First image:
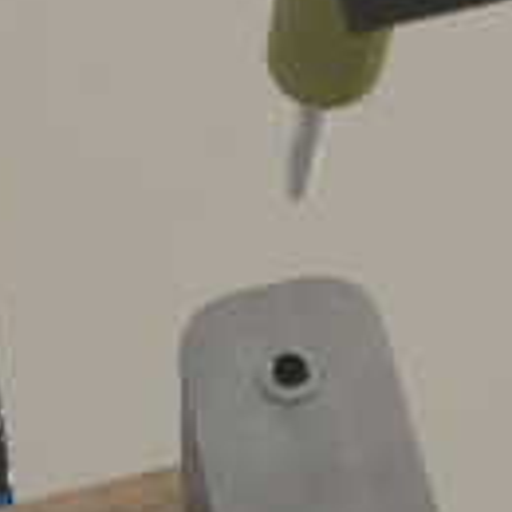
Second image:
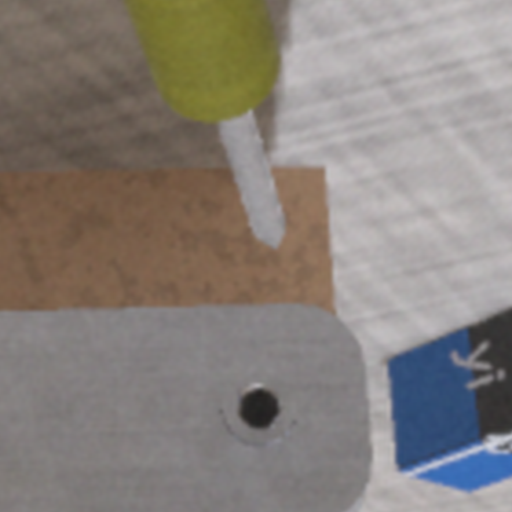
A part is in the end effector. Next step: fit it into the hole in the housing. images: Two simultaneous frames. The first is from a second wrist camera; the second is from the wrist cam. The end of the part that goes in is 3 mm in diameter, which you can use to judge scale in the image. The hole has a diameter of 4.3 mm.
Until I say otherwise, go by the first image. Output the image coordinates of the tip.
(293, 201)

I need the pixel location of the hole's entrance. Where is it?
(290, 368)

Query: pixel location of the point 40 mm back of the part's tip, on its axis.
(330, 31)

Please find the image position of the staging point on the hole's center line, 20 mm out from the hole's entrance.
(297, 282)

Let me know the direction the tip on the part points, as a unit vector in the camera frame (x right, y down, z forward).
[-0.19, 0.51, 0.84]

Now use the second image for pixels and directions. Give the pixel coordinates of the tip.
(275, 246)

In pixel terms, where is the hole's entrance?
(259, 406)

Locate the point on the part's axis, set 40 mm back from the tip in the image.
(207, 34)

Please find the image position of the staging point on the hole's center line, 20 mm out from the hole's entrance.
(270, 334)

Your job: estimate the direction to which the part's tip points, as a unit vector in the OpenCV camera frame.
[0.13, 0.58, 0.81]

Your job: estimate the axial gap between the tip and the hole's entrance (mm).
38.1 mm

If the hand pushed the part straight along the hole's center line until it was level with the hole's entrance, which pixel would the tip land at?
(253, 396)

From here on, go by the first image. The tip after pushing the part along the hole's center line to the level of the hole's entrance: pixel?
(281, 375)

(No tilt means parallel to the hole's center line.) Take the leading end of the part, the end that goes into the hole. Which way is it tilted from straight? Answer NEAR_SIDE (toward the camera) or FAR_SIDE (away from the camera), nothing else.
FAR_SIDE

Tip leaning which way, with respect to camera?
Away from the camera.

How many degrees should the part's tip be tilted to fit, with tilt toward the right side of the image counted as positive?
3°

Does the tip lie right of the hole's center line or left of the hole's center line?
left

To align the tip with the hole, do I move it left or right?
right

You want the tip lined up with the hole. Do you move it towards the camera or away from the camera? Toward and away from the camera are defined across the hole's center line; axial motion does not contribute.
away

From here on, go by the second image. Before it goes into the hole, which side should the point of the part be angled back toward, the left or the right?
It should be angled back toward the left.

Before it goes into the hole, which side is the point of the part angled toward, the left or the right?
It's angled toward the right.
